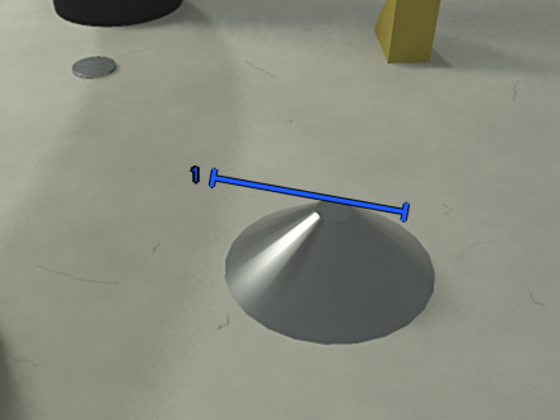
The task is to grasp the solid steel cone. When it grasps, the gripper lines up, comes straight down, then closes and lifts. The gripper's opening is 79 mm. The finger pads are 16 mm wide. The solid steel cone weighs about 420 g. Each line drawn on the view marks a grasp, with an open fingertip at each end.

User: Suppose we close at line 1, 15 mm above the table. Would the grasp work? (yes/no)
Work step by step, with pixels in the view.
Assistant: Open fingertips: [213, 177] and [405, 212]
Way in: clear.
The fingers overlap it by 6 mm from their tips.
They meet a corner or a slope.
That's too steep for friction to hold.
Answer: no
